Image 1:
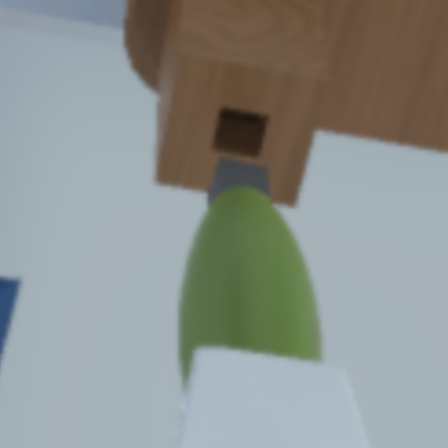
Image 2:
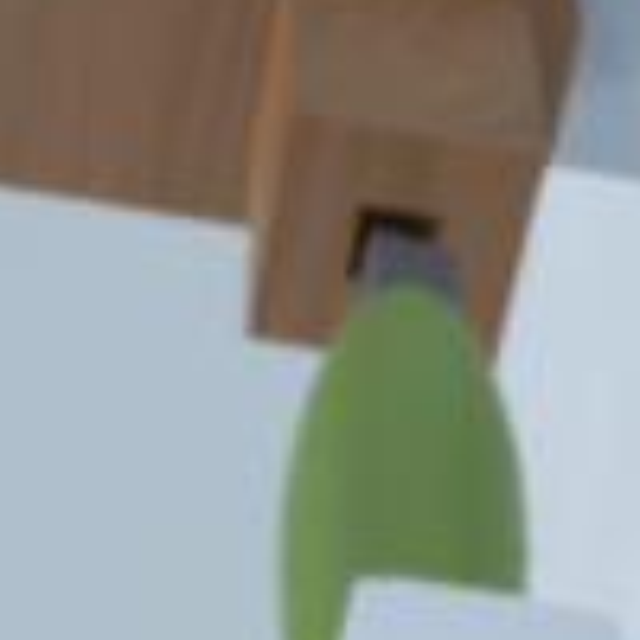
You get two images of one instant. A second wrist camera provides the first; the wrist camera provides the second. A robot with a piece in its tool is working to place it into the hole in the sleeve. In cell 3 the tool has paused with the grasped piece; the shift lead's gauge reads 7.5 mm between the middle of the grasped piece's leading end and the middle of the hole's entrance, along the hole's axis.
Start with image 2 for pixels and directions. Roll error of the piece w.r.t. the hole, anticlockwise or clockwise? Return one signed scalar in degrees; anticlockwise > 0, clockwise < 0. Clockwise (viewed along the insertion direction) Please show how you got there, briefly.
Across its tip, its midline runs from [362, 264] to [445, 285]
Matched to the hole, that would run from [361, 267] to [446, 282]
So it's rolled about 5° clockwise
Final answer: -5
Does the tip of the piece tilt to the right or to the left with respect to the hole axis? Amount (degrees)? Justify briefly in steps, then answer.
Tip at [403, 275]
30 mm back along its center line: [403, 532]
If it were straight, that would be at [416, 528]
The difference has a component of 13.9 px to the left
At about 17.06 px/mm, that's 13.9 / 17.06 = 0.8 mm
Its rear end leans asin(0.8 / 30) = 2° that way, so its tip points to the right
Final answer: 2° right
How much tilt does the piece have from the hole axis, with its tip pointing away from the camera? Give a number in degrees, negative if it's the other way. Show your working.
If it were straight, the piece would be seen about 29° from end-on
It's seen about 30° from end-on
Its rear end leans 30 - 29 = 1° further from the camera, so its tip points nearer to the camera
Final answer: -1
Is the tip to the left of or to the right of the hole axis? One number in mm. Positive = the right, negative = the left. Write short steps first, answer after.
Tip at [403, 275], hole at [394, 249]
Gap along the axis ≈ 7.5 mm
Pushed straight in, it lands at [401, 221]
Its miss has a component of 8.3 px to the right
Scale that way ≈ 14.6 px/mm
Offset = 8.3 / 14.6 = 0.6 mm
Final answer: 0.6
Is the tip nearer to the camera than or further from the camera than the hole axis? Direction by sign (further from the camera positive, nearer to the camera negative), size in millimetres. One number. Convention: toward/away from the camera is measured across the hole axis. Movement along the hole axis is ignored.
-2.2
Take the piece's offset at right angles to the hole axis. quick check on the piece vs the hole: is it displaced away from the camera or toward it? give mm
toward the camera, 2.2 mm
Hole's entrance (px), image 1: [239, 133]
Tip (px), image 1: [236, 181]
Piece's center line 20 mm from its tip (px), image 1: [244, 274]
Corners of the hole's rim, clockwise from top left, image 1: [220, 106], [269, 115], [259, 158], [210, 150]
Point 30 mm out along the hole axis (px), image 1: [244, 272]
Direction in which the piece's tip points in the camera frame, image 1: [-0.05, -0.61, 0.79]
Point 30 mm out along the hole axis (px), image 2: [405, 489]
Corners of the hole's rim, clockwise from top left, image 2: [359, 203], [445, 218], [428, 293], [343, 279]
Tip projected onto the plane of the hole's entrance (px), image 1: [235, 149]
